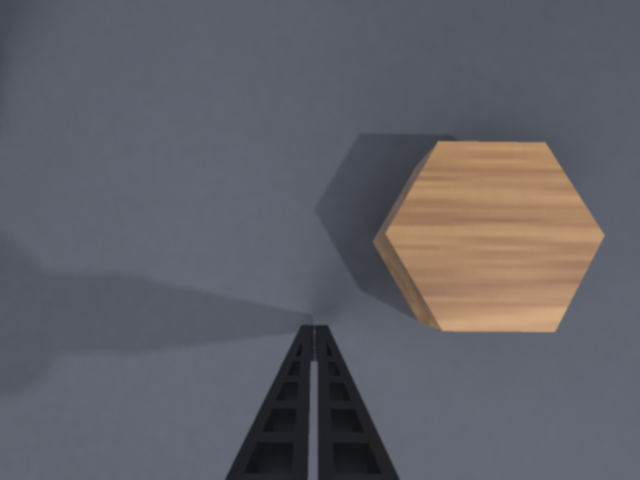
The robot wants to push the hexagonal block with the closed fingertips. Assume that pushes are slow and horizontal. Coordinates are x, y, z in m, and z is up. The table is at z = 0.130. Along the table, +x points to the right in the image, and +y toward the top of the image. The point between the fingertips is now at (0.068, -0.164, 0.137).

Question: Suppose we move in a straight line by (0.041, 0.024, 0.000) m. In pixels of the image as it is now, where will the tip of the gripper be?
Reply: (420, 267)

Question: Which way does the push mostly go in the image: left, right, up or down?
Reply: right

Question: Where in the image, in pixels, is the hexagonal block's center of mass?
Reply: (477, 238)

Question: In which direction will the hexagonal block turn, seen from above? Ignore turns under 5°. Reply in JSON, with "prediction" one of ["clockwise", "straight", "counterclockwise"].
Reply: {"prediction": "straight"}

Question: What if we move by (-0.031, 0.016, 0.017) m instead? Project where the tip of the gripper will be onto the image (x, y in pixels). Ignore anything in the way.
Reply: (223, 290)

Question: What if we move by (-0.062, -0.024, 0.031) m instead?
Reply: (100, 430)
